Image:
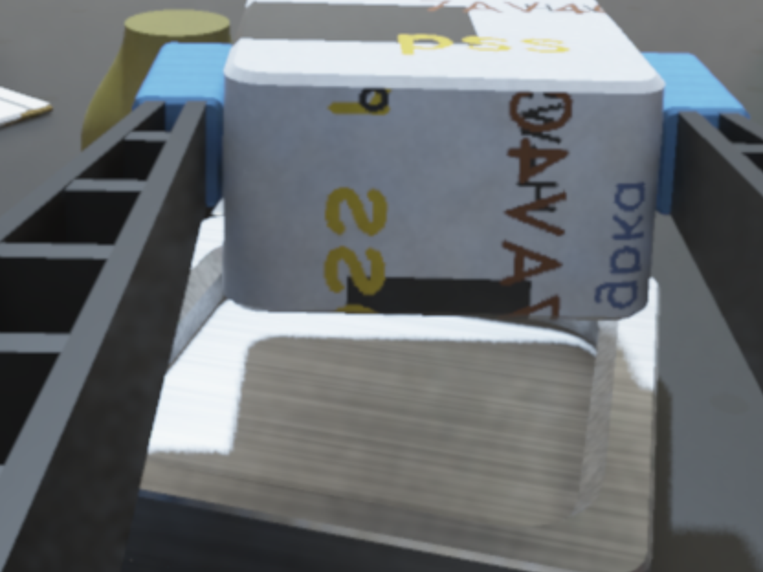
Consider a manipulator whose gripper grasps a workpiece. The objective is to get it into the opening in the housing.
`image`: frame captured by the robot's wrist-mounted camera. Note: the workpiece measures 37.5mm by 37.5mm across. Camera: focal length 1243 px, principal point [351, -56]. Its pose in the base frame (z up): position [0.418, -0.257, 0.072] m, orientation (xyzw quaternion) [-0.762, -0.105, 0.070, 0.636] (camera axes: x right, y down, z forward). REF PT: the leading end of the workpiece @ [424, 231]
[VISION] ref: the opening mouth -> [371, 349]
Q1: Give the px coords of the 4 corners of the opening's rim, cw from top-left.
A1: [238, 236], [603, 285], [573, 523], [71, 432]
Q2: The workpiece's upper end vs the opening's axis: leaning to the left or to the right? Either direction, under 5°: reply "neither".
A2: neither
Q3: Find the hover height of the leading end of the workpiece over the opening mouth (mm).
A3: 11 mm
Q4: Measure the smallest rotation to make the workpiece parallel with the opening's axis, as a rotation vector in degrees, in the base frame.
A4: [0, 0, 0]
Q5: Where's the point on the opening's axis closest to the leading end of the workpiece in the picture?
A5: [374, 247]
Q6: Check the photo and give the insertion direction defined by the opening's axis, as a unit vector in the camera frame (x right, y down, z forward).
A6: [-0.03, 0.98, 0.18]
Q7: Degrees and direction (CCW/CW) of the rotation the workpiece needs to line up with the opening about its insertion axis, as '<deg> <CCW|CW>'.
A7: 14.6 CW
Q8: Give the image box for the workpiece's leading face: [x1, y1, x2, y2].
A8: [228, 163, 645, 322]
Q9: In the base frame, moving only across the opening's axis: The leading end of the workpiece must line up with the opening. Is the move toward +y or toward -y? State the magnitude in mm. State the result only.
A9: -y, 5 mm
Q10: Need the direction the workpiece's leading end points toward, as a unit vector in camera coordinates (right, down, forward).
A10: [-0.03, 0.98, 0.18]
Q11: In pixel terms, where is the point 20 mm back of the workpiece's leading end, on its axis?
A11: [432, 37]
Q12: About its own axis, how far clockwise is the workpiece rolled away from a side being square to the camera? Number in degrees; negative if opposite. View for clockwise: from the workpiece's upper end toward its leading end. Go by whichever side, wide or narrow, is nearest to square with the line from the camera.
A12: -4.4
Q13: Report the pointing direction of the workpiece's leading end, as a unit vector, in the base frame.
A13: [0.00, 0.00, -1.00]
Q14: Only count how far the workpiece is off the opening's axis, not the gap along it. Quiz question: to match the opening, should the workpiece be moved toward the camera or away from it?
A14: Toward it
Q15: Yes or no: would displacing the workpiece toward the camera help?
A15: Yes
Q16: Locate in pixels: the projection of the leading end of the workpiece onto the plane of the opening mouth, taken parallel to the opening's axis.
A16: [420, 331]
